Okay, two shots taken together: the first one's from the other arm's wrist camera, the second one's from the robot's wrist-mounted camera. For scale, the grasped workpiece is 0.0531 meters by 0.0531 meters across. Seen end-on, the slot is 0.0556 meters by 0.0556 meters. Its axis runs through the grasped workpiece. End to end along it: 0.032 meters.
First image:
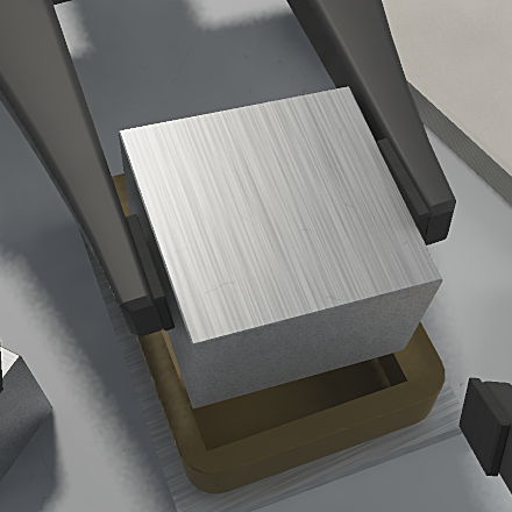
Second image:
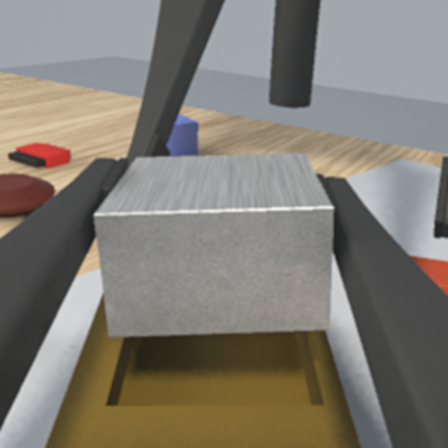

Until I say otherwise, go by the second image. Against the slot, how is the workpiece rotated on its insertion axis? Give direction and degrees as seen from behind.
Clockwise 2°

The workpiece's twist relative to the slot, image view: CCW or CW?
CW

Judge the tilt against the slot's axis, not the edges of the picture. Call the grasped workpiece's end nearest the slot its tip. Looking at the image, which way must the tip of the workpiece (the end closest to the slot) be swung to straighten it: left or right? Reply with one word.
left

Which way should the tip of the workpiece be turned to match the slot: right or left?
Left

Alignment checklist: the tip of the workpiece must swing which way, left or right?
left

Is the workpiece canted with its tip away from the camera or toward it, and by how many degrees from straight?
Tip toward the camera, 4°

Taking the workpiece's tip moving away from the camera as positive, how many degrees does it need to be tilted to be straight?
4°

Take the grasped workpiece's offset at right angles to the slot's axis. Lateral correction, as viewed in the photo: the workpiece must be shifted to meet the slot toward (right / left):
Left

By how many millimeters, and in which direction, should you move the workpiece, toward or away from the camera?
0.8 mm away from the camera
